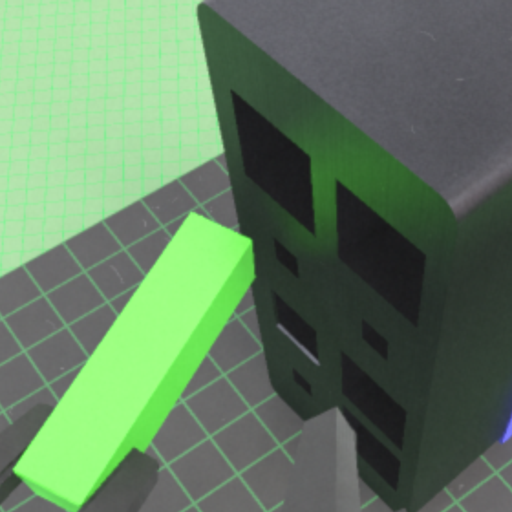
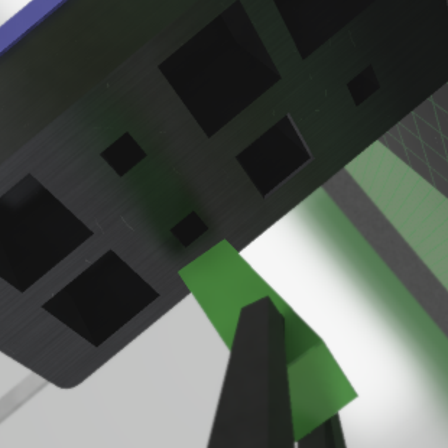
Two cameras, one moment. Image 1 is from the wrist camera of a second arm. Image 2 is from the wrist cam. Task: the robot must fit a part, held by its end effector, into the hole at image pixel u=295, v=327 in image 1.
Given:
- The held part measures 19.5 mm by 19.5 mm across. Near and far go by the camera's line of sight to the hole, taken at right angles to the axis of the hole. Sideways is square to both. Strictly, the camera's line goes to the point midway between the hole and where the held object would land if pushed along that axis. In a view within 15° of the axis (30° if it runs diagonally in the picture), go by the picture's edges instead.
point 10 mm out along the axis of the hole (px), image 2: [290, 171]
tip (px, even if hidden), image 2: [215, 276]
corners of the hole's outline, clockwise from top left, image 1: [272, 290], [314, 330], [317, 363], [277, 325]
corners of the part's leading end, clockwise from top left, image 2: [179, 271], [223, 240], [251, 281], [208, 311]
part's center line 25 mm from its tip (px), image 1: [181, 311]

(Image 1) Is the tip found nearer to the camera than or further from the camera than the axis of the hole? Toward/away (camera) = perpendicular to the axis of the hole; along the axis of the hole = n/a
nearer

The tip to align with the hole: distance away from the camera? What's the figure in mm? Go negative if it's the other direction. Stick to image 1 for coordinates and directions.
+28.3
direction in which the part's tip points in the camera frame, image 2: [-0.32, -0.37, 0.87]
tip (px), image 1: [224, 244]
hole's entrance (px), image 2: [276, 157]
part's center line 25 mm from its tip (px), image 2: [235, 301]

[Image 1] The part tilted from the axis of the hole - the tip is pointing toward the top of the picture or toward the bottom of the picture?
up

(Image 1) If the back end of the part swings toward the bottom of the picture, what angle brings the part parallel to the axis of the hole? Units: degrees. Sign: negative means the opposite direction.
-19
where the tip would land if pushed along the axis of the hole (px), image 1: [255, 223]

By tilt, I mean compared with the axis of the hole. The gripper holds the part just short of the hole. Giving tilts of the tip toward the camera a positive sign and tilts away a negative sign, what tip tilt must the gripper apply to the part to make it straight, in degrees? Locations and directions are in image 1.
+9°

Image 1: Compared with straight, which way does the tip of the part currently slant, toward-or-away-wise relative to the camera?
Away from the camera
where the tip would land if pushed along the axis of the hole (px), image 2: [202, 258]

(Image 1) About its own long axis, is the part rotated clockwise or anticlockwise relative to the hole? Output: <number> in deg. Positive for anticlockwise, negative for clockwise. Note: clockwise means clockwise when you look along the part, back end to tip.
-6

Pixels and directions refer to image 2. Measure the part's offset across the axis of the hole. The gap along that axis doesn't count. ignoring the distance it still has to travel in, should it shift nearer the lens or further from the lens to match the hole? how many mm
nearer the lens, 11.5 mm

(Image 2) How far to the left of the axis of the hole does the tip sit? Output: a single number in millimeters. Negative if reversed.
+42.3
